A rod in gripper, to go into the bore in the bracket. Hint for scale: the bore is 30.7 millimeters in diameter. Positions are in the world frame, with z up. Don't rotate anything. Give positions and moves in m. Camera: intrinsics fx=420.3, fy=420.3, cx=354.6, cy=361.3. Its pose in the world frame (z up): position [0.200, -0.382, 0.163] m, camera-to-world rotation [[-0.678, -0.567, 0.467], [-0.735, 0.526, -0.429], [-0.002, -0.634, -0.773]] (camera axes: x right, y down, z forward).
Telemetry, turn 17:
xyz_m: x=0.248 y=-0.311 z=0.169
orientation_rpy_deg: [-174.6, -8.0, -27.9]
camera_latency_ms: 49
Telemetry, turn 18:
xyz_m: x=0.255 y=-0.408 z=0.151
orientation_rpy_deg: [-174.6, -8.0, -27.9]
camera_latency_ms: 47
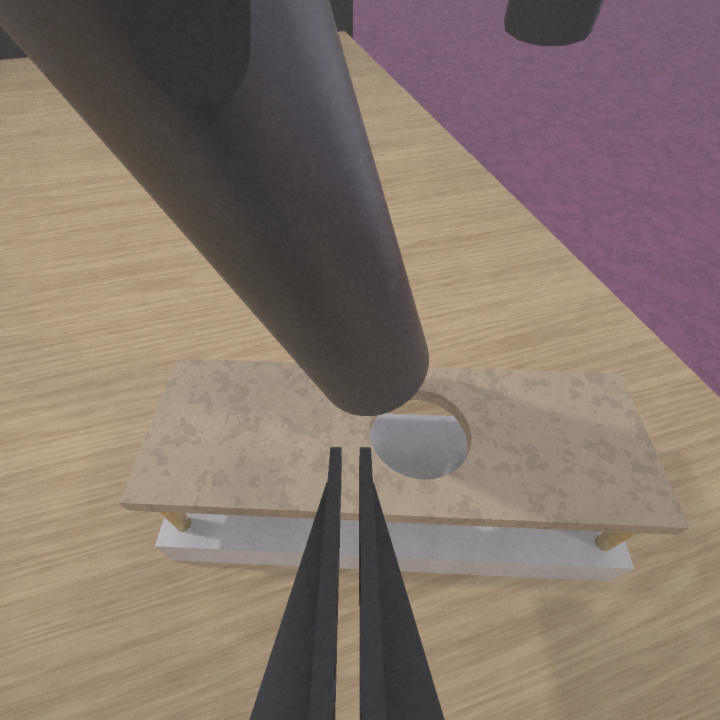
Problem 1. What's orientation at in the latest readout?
[-174.6, -8.0, -27.9]

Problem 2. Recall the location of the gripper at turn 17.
x=0.248 y=-0.311 z=0.169

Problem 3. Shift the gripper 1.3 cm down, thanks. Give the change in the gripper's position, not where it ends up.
x=0.000 y=0.000 z=-0.013

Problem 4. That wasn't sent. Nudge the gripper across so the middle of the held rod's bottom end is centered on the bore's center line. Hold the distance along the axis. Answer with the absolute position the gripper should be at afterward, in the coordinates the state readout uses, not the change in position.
x=0.240 y=-0.414 z=0.151
